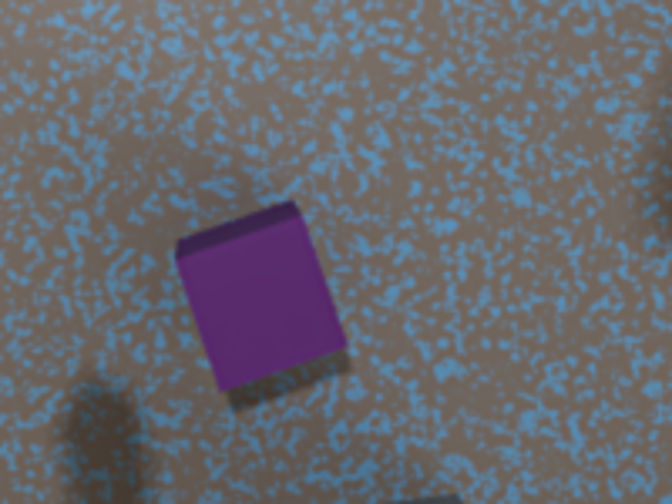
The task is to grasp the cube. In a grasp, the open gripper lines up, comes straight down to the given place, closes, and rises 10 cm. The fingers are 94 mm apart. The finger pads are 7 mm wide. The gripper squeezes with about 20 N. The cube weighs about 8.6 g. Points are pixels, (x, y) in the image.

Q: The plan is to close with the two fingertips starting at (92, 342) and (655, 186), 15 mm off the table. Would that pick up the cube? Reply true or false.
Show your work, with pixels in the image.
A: Way in: clear.
The fingers overlap it by 6 mm from their tips.
Width at the pads: 21 mm
Once gripped, the pads press on it head-on.
Weight: about 8.6 g
Center of mass: (258, 290), 0 mm horizontally from the middle of where it's gripped
The pads can hold that.
Answer: true
